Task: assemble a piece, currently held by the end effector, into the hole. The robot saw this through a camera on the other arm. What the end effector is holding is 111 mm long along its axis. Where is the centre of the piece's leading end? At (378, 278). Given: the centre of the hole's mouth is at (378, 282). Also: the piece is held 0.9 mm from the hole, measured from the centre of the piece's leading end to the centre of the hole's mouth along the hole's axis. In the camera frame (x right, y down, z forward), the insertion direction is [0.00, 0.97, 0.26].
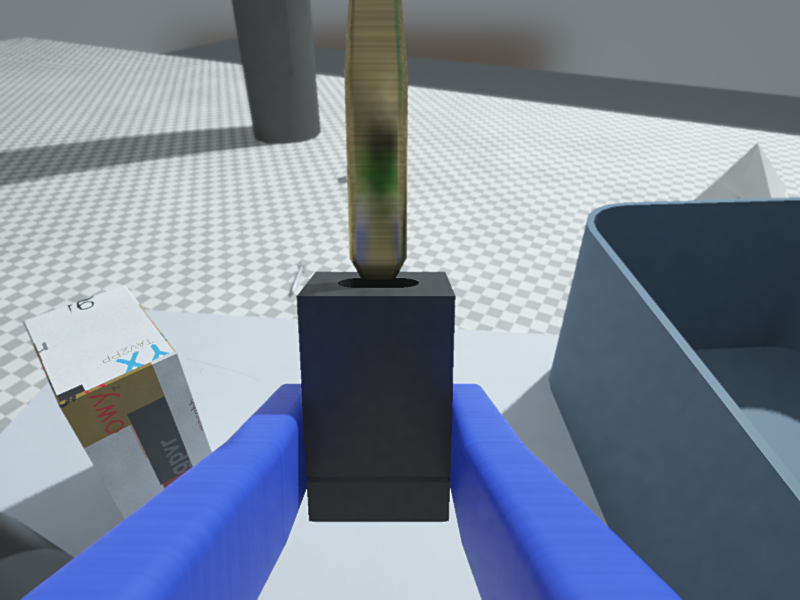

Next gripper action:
It's lined up and straight, so guide it straight in.
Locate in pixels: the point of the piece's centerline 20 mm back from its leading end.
(377, 171)
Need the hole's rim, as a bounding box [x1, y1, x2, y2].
[337, 277, 418, 287]
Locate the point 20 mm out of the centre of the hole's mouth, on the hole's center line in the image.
(377, 177)
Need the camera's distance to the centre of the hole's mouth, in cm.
9.8 cm
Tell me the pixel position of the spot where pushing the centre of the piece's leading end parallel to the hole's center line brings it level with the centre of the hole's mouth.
(378, 282)
